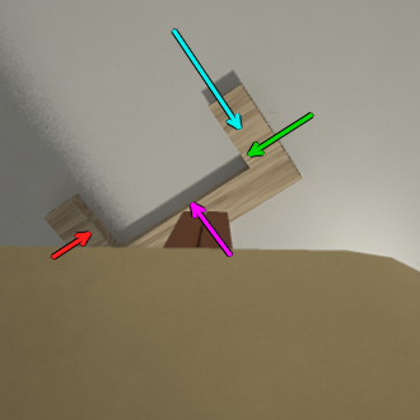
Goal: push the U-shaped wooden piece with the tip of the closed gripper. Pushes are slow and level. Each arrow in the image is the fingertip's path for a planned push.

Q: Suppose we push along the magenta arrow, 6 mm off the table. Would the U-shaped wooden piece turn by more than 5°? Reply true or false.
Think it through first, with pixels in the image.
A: The push goes from (229, 254) to (192, 204).
In the image, it goes mostly up.
The center of mass is at (181, 207).
The push's line passes right of the center of mass.
Pushing up, right of the center of mass, turns it counterclockwise.
Answer: true
